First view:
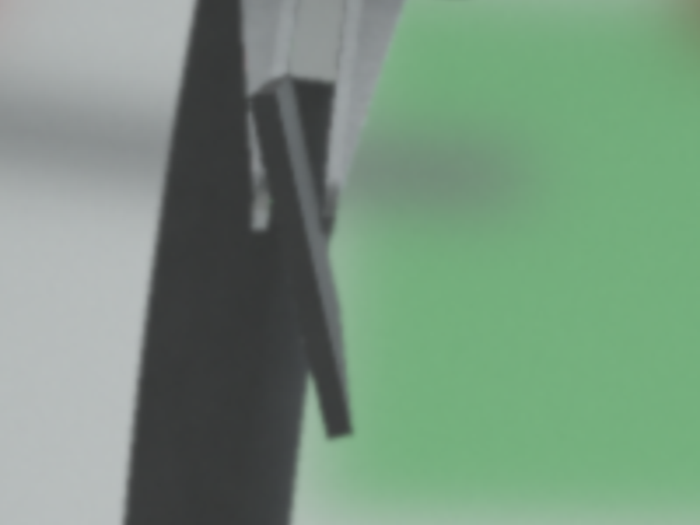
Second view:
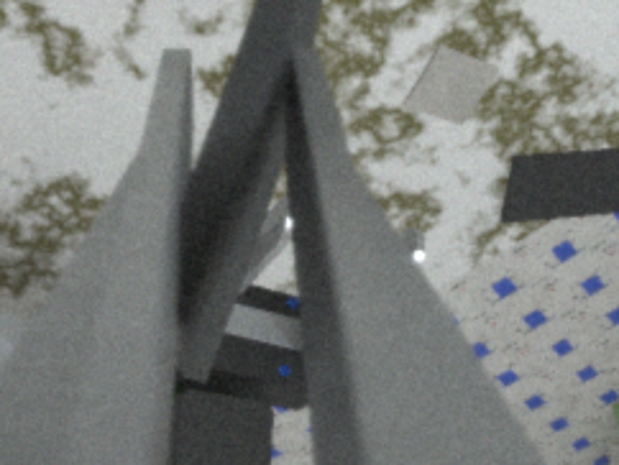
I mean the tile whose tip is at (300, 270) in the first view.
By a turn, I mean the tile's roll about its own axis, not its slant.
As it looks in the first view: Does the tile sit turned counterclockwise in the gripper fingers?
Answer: yes
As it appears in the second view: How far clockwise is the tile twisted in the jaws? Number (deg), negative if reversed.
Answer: 18
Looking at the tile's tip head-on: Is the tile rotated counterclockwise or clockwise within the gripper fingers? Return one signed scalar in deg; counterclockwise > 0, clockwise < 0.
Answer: 18
